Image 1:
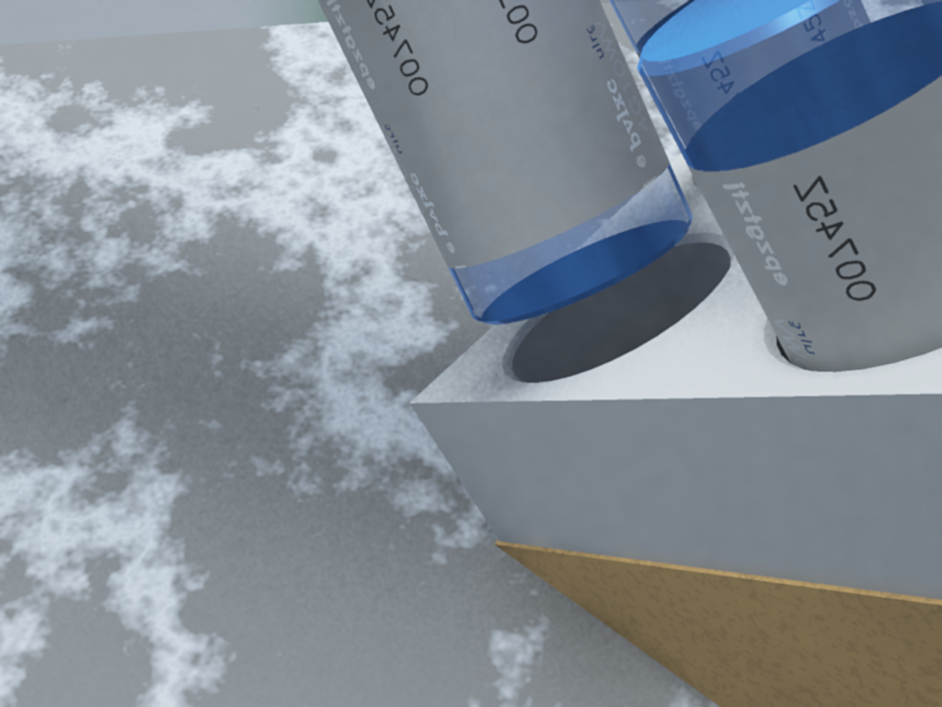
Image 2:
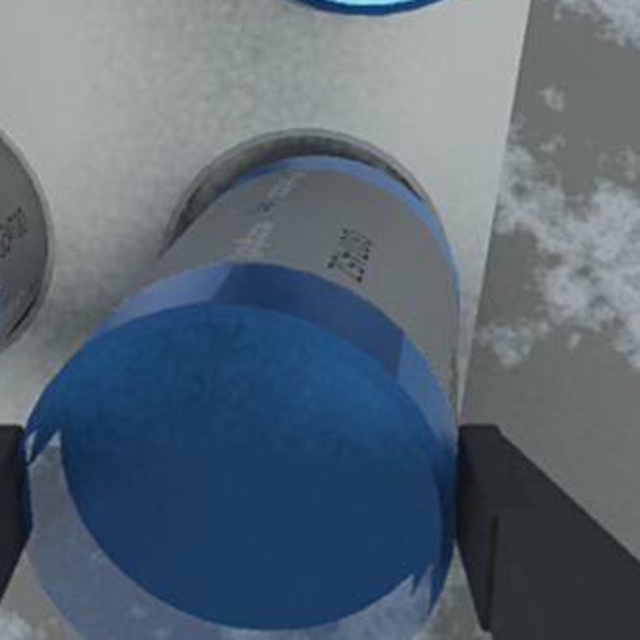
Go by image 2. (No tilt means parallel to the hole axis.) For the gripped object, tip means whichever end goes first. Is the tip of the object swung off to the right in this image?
Yes.

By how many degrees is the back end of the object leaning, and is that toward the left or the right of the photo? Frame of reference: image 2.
8°, toward the left.

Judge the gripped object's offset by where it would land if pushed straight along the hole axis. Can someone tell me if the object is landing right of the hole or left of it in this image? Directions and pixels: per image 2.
It's landing right of it.

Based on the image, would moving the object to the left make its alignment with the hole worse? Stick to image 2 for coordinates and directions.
No

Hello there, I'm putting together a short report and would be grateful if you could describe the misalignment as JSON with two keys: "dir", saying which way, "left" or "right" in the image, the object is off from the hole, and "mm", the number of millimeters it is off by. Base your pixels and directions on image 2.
{"dir": "right", "mm": 3}

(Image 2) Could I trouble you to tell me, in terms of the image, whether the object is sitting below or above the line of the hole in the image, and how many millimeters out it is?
Below, 1 mm
